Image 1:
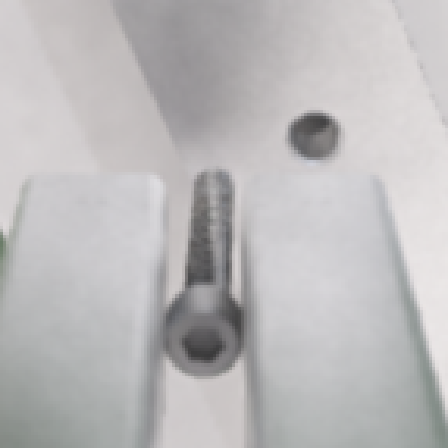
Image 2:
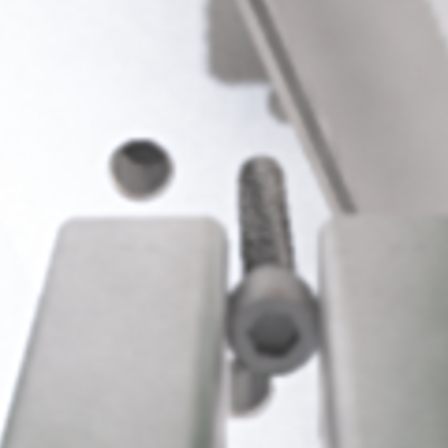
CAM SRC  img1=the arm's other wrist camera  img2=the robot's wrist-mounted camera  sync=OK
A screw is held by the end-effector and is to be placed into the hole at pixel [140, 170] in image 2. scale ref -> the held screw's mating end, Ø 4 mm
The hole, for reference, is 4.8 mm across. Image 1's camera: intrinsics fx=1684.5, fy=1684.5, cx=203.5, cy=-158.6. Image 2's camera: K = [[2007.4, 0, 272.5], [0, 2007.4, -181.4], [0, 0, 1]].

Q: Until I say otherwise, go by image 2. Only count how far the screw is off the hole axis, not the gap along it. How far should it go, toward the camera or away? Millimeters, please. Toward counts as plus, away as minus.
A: -3.1 mm
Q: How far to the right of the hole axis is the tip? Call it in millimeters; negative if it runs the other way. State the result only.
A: 9.7
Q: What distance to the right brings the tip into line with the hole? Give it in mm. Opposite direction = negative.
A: -9.7
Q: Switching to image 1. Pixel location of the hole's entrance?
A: [315, 139]
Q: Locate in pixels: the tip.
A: [214, 185]
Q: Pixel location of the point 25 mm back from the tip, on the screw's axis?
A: [205, 313]
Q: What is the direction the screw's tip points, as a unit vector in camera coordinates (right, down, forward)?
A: [0.04, -0.21, 0.98]
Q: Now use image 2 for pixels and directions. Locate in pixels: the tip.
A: [260, 176]
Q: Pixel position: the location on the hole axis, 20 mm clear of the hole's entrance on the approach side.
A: [123, 269]
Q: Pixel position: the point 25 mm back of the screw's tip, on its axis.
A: [271, 304]
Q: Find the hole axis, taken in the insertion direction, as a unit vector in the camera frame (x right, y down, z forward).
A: [0.00, -0.19, 0.98]
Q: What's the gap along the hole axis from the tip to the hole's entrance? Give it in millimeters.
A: 6.8 mm
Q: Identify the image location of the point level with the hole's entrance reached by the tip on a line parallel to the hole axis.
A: [260, 146]
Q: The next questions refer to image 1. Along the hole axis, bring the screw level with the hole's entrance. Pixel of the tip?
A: [214, 158]
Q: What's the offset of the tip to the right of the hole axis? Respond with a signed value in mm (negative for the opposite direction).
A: -10.1
